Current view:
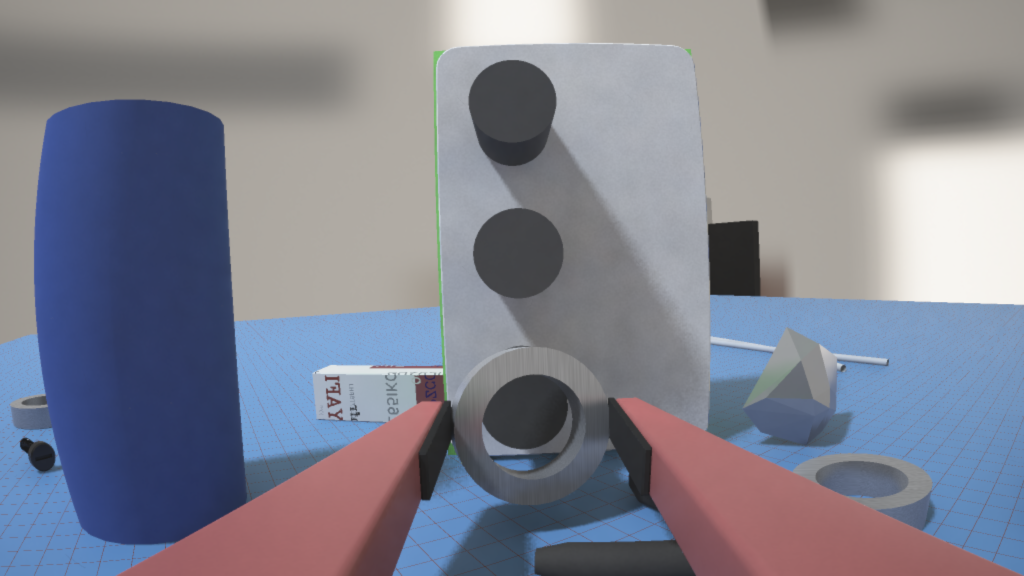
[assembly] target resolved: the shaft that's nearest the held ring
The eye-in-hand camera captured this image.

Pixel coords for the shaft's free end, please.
[523, 408]

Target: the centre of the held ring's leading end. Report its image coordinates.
[524, 422]

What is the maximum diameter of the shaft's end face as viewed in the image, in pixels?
88 px

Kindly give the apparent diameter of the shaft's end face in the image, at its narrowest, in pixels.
84 px

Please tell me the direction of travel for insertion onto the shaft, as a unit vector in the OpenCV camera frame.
[0.00, -0.04, 1.00]

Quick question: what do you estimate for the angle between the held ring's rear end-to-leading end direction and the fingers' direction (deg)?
15.1 deg

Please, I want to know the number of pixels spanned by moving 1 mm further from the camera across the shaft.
3.4

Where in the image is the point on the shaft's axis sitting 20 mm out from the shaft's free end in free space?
[525, 428]

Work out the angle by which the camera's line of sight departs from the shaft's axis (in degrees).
14.8 deg

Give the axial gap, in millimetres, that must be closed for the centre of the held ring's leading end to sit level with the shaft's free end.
Hard to tell from nearly end-on: about 6 to 23 mm. A side view would help.

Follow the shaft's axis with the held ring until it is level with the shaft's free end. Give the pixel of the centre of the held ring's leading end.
[524, 413]

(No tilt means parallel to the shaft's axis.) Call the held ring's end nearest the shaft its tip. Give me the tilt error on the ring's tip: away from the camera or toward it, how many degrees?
Away from the camera, 7.9°

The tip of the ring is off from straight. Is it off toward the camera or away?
away

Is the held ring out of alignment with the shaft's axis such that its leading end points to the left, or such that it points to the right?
Left

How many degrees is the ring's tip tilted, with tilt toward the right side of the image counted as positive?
-13.0°

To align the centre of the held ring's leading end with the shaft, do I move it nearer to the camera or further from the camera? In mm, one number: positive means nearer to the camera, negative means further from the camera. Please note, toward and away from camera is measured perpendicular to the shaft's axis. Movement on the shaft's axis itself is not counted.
1.7

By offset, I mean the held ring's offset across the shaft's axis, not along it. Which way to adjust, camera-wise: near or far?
Near.
